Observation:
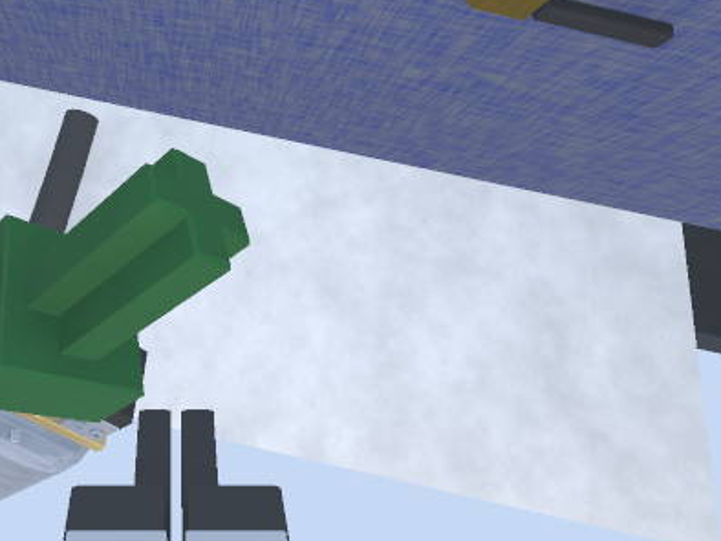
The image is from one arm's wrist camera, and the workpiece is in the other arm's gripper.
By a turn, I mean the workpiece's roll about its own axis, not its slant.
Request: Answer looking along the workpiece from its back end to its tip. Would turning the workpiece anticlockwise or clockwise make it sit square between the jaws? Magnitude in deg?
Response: anticlockwise, 17 degrees
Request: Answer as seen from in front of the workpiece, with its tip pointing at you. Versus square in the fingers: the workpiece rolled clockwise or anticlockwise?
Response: anticlockwise
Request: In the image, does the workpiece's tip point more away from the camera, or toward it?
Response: toward
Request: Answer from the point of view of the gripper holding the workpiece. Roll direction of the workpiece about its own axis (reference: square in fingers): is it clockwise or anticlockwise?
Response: clockwise
